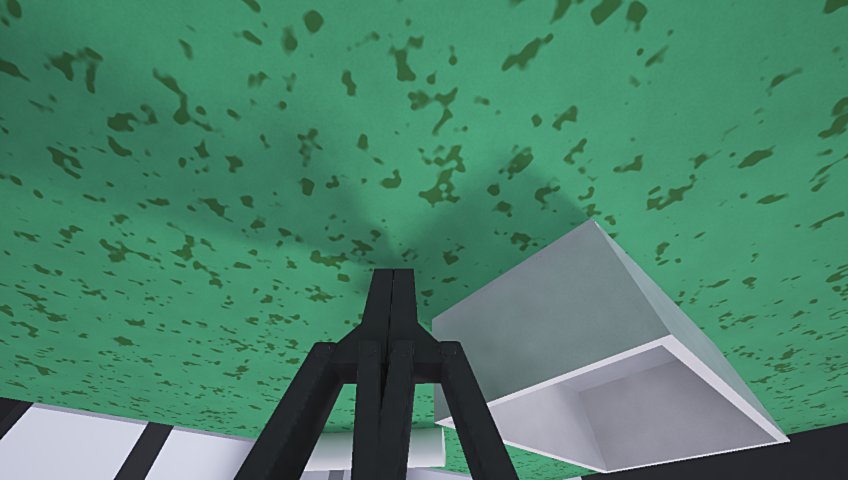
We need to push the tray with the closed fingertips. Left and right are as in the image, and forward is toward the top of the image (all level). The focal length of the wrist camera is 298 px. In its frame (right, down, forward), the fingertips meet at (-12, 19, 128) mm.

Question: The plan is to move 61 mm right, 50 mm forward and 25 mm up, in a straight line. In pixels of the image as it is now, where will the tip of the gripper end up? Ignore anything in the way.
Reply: (618, 231)

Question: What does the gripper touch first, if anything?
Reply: Nothing
